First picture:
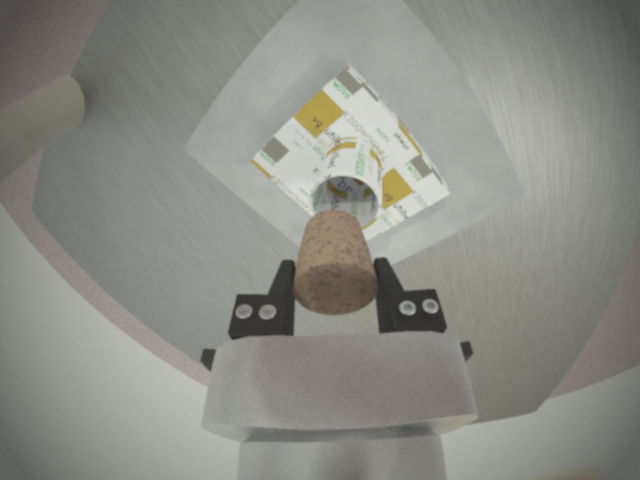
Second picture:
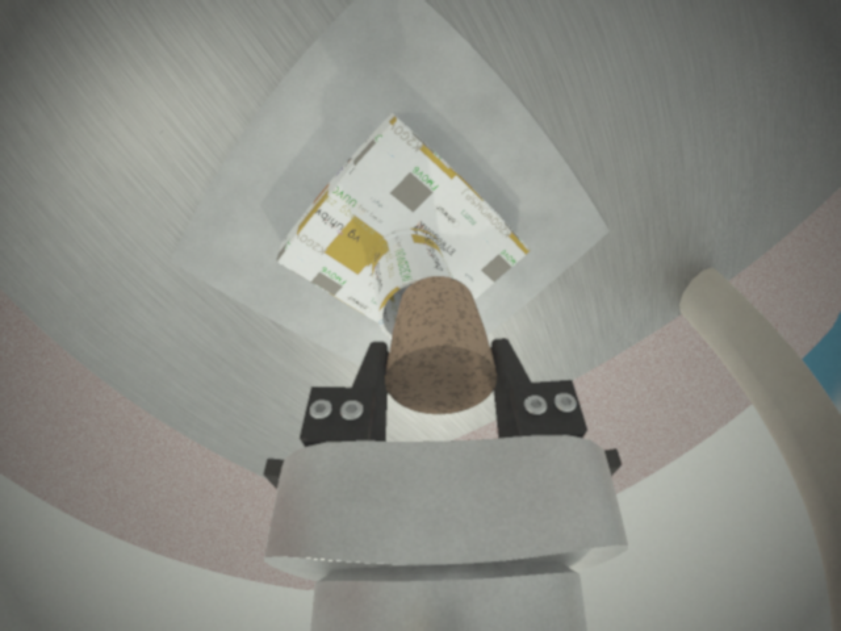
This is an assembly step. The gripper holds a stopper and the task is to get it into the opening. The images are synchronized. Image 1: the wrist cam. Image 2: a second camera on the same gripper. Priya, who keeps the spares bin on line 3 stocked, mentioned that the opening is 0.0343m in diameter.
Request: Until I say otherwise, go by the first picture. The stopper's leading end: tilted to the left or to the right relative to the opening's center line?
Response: Left

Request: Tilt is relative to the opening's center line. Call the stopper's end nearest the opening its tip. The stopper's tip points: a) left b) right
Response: a

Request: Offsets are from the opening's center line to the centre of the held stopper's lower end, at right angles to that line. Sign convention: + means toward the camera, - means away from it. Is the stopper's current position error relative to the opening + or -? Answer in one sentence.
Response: The error is -.

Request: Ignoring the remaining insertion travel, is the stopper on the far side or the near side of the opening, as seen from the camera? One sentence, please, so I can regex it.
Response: It is on the far side.
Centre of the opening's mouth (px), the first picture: [345, 204]
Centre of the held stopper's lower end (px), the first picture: [332, 232]
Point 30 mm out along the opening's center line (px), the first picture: [336, 244]
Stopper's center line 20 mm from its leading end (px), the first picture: [334, 260]
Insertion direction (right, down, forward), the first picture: [0.19, -0.67, 0.72]
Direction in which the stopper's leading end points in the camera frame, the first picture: [0.00, -0.66, 0.75]
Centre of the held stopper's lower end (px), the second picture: [437, 306]
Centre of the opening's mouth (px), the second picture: [421, 314]
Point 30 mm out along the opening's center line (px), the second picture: [436, 365]
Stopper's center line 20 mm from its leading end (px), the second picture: [439, 342]
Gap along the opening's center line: 9.7 mm
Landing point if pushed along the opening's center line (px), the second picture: [432, 291]
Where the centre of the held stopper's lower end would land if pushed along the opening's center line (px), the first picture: [335, 221]
